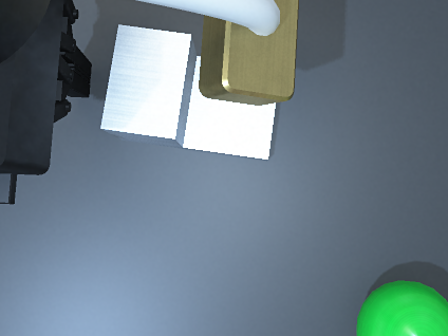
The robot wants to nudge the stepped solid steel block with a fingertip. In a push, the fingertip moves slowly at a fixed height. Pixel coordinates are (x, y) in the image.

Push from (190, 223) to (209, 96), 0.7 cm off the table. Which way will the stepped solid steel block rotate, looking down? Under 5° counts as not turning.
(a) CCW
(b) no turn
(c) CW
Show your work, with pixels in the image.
In the image, it goes mostly up.
The center of mass is at (170, 95). Projected to the push's height, it's at (173, 99).
The push's line passes right of the center of mass.
Pushing up, right of the center of mass, turns it counterclockwise.
Answer: a
